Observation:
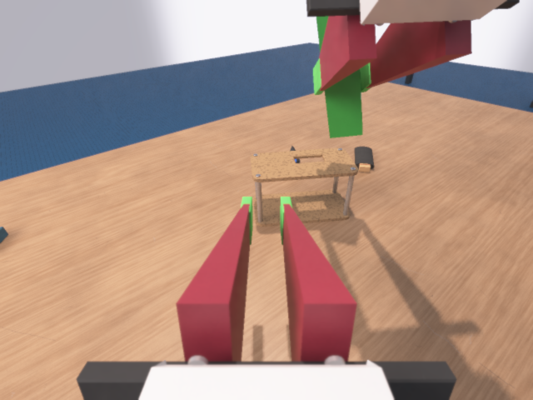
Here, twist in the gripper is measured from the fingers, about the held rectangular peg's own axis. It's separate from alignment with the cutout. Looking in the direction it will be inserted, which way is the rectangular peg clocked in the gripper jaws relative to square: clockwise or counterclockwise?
Clockwise

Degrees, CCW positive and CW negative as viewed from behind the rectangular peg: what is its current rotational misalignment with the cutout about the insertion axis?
-19.9°

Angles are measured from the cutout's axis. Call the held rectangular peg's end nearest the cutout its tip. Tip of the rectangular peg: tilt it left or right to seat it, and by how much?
Left by 11.3°

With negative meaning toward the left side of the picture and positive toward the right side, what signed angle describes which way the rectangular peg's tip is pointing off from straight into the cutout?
+11.3°

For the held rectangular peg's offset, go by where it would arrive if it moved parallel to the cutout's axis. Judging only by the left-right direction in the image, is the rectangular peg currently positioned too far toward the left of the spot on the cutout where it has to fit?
No

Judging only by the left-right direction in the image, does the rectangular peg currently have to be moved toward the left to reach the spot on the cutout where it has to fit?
Yes

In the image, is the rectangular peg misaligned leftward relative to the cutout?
No

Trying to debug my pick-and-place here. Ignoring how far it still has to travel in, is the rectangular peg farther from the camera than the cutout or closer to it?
Closer

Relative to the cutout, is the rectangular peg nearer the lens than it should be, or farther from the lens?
Nearer

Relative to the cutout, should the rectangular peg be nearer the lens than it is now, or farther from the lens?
Farther
